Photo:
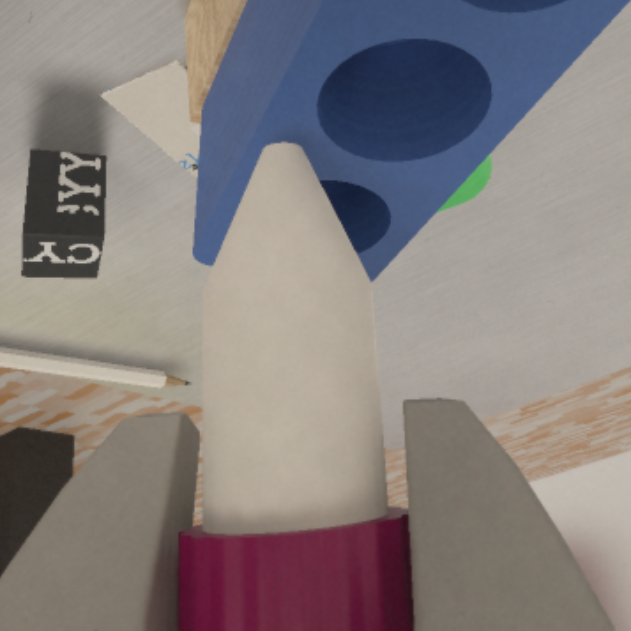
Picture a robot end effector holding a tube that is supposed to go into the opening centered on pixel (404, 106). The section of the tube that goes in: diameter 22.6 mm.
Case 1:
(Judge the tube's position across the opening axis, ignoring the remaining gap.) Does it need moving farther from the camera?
No.
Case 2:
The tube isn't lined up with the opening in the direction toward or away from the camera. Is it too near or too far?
Too far
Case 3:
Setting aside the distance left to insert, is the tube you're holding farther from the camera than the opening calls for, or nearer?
Farther
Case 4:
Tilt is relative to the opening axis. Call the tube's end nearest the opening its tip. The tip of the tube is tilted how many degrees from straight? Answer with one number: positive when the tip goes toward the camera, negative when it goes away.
+18°
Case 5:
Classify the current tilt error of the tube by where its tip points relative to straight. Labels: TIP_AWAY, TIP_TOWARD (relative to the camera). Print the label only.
TIP_TOWARD
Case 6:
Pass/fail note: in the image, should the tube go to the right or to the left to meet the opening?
To the right
